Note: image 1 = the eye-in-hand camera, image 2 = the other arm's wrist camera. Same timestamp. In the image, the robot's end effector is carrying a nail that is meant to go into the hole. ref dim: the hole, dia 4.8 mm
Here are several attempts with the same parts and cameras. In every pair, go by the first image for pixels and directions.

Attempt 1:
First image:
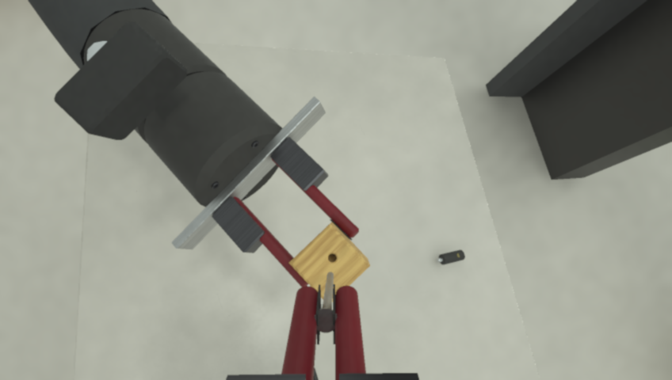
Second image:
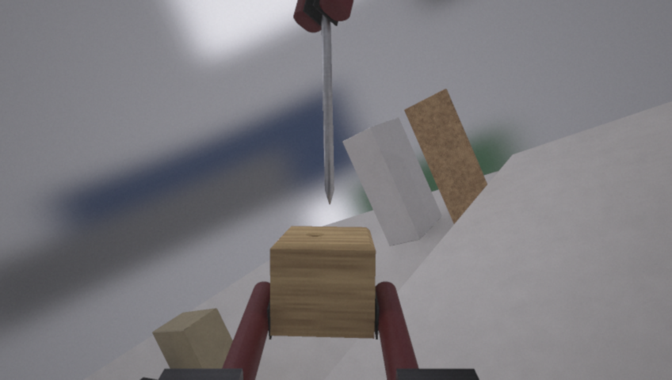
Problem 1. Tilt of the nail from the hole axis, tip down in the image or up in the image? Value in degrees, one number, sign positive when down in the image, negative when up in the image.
0

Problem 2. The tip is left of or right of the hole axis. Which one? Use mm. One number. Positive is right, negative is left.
-0.4

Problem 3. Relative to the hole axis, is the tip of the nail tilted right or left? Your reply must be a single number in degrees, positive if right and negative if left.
-2

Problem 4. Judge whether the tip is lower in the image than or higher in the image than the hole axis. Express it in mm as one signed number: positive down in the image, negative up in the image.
6.1

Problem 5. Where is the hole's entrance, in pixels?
(332, 258)

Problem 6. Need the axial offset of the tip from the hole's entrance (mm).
9.6 mm

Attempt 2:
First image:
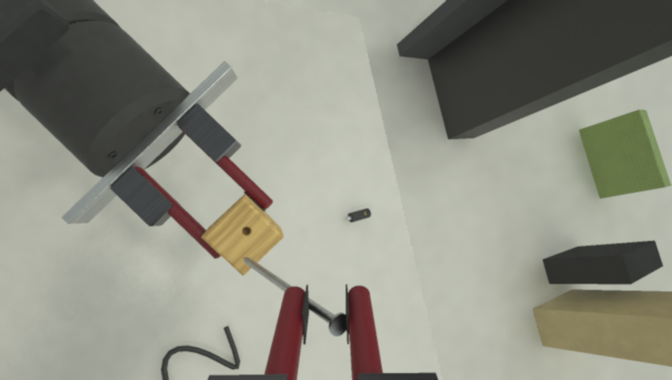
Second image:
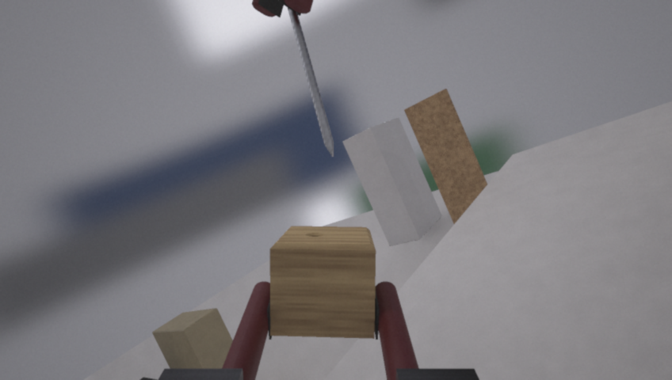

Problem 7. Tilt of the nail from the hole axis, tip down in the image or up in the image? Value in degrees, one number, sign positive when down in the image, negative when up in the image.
-2

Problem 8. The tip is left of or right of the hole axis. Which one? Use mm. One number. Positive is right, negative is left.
-0.6

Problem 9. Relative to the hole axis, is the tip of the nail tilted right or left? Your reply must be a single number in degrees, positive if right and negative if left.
-24

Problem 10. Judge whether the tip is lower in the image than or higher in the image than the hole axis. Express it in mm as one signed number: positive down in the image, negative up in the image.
7.3

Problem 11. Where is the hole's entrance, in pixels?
(246, 231)

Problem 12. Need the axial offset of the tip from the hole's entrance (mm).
25.9 mm

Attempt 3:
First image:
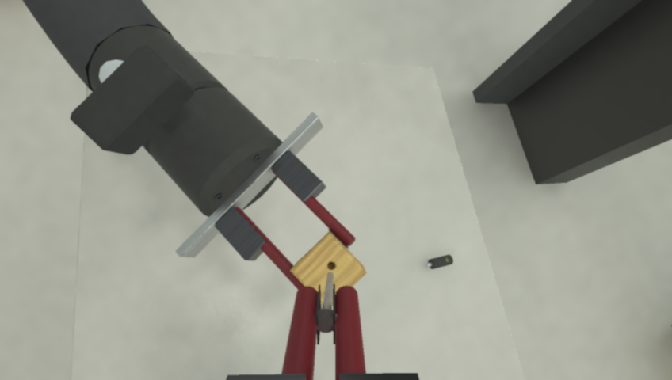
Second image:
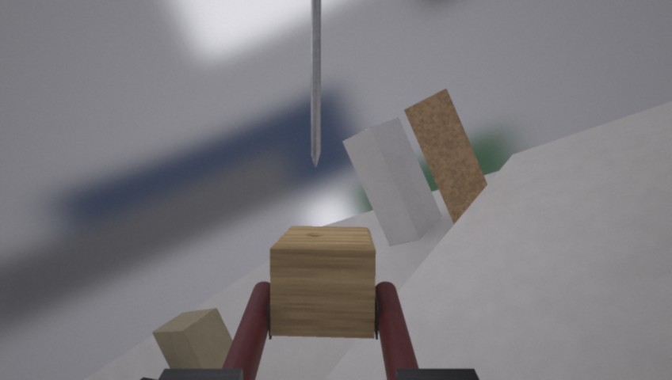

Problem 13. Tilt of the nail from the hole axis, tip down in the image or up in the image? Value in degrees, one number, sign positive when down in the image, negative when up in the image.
0

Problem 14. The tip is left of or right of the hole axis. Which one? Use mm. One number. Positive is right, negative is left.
0.0

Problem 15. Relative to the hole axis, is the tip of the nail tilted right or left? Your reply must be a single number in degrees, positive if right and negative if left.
0

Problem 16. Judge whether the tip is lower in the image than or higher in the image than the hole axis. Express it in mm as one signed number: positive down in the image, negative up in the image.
0.0

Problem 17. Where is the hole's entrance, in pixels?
(331, 266)

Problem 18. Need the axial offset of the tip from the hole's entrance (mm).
22.1 mm

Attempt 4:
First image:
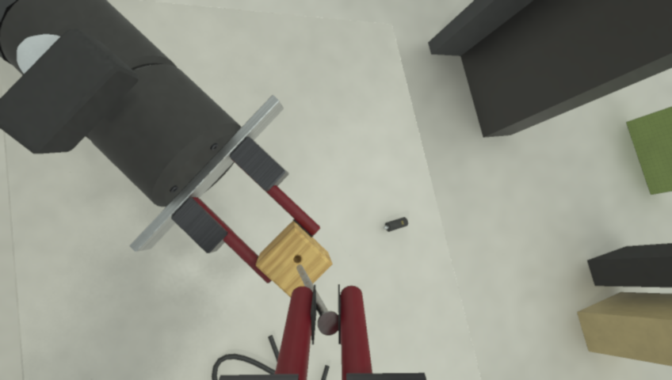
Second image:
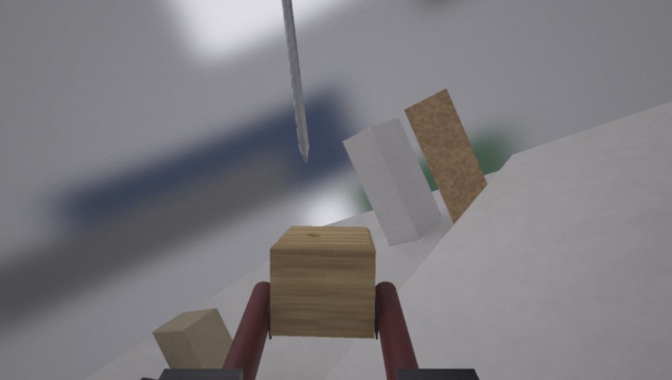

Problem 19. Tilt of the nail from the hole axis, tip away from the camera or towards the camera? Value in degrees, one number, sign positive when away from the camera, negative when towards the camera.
4

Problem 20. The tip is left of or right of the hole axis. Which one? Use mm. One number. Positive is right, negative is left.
0.3

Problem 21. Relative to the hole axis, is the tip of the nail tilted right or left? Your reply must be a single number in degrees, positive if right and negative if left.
-6

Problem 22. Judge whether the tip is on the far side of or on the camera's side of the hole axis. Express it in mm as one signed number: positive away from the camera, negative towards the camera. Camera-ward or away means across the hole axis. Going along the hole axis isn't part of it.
-3.8

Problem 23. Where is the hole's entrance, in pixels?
(297, 259)

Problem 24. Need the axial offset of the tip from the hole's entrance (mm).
23.5 mm

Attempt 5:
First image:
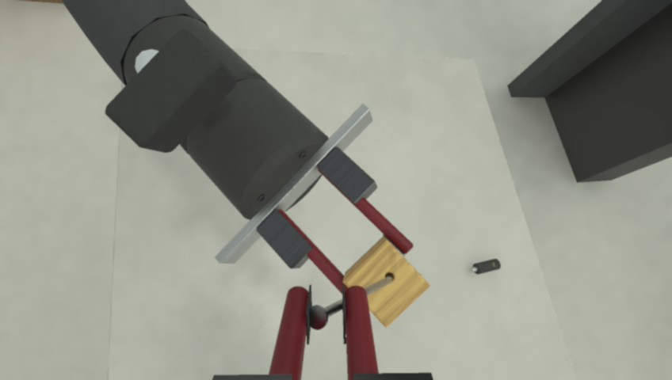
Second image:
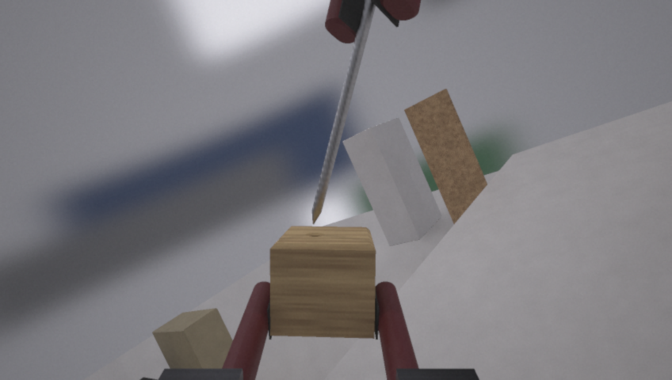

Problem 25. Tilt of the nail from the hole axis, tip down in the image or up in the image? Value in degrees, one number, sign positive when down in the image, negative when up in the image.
2

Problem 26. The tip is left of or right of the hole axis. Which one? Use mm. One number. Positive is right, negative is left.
0.7

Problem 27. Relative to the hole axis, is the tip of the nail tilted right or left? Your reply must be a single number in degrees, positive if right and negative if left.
22

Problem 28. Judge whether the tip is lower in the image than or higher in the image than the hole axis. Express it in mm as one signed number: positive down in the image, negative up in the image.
-0.2

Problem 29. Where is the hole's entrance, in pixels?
(389, 277)

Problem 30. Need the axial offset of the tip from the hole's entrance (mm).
3.5 mm

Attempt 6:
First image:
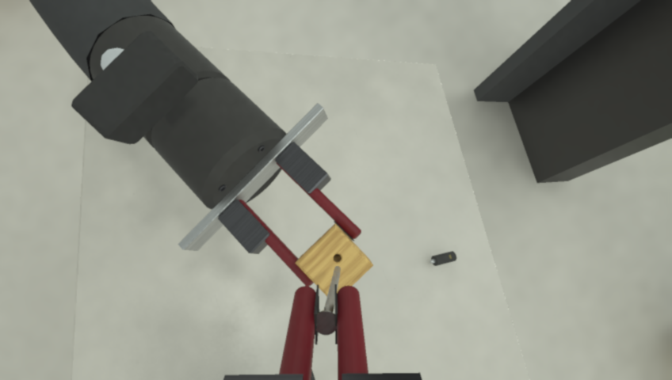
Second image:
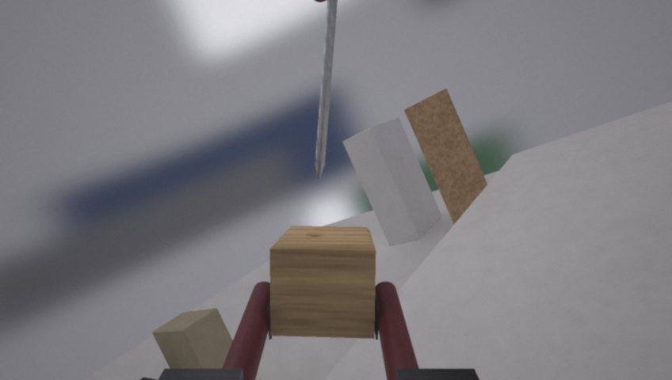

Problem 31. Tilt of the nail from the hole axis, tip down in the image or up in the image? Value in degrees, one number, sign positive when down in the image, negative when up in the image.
-3

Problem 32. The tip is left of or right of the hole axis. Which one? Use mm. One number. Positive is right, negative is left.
0.4

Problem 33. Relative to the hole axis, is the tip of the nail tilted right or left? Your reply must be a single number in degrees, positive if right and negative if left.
3

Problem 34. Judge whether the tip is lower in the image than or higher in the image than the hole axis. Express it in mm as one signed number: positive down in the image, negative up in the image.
1.8

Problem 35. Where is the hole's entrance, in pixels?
(337, 258)

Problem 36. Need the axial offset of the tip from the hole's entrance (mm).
18.1 mm
